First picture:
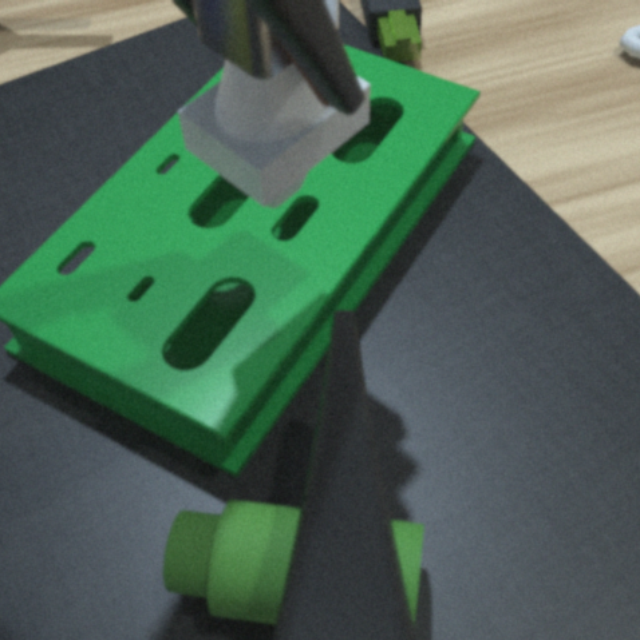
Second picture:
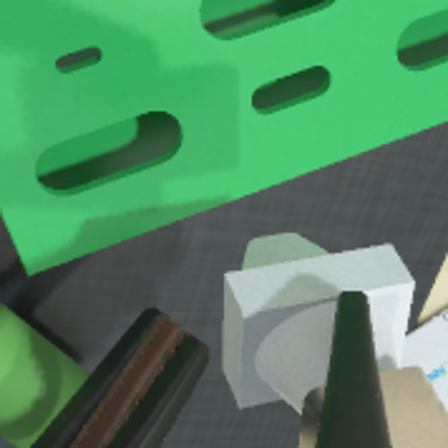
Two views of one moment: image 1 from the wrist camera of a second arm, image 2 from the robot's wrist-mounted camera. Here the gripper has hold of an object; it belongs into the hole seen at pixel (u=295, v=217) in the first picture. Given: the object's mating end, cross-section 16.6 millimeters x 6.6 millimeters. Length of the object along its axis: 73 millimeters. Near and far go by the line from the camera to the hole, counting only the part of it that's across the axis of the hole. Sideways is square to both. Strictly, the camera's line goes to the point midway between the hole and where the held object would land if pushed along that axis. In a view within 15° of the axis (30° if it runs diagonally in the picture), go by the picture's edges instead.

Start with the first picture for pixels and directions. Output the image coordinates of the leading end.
(283, 193)
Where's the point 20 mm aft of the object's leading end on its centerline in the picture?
(277, 125)
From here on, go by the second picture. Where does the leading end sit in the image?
(272, 243)
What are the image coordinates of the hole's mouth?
(291, 90)
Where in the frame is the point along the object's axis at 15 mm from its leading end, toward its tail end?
(300, 297)
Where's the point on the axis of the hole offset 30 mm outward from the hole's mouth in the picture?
(354, 168)
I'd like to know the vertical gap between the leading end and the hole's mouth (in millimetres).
29.0
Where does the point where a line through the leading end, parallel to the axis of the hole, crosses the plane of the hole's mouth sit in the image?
(220, 162)
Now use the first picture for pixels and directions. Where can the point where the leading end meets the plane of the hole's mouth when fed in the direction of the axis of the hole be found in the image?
(293, 279)
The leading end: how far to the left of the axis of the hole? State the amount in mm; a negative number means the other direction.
2.2
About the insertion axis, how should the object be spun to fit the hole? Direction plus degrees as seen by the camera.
CCW 12°
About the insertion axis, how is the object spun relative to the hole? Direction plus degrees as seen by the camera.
CW 12°
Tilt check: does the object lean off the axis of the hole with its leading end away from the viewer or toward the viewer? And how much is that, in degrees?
5° away
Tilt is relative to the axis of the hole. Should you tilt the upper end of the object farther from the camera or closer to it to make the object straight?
farther
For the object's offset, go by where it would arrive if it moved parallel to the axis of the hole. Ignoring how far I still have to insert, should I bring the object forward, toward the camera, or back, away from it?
I should bring it back.
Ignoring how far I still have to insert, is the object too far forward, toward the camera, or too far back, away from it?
It's too far forward.
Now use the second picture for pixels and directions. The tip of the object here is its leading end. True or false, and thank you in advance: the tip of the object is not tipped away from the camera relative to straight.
True
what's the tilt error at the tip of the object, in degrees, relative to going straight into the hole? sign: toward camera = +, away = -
+3°
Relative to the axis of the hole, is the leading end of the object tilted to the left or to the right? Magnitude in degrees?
4° right
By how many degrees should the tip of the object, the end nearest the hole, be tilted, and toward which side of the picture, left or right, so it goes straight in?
4° to the left
